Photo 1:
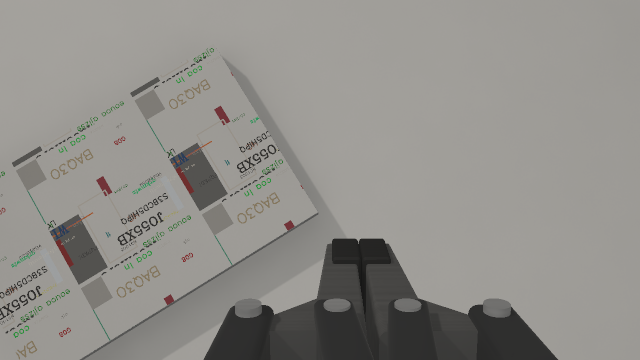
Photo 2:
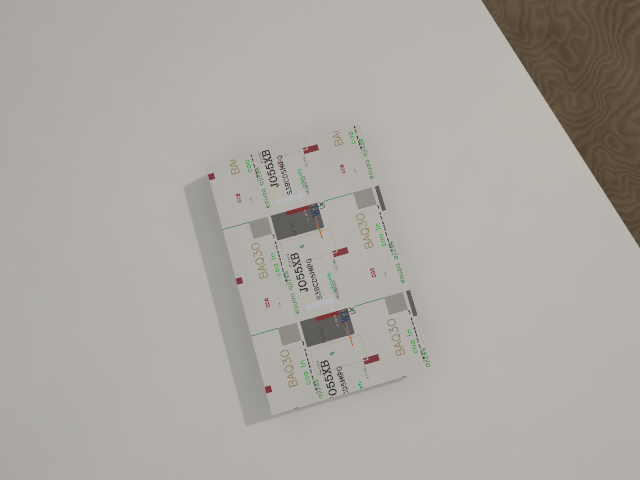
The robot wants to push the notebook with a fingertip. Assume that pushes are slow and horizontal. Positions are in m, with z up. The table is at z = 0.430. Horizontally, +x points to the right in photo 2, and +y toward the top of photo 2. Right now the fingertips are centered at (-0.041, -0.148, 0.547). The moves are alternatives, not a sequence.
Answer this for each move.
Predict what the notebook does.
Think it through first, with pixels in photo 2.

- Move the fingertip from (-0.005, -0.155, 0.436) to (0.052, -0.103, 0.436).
Center of mass: (317, 265)
Path: (285, 431) to (390, 335)
Looking along the push, its line passes 0.056 m right of the center of mass.
Pushing on the right turns it counterclockwise.
Answer: It slides, and turns counterclockwise by about 30° (seen from above).

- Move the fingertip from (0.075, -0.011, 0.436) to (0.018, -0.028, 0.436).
Center of mass: (317, 265)
Path: (429, 171) to (328, 199)
Looking along the push, its line passes 0.034 m right of the center of mass.
Pushing on the right turns it counterclockwise.
Answer: It slides, and turns counterclockwise by about 25° (seen from above).
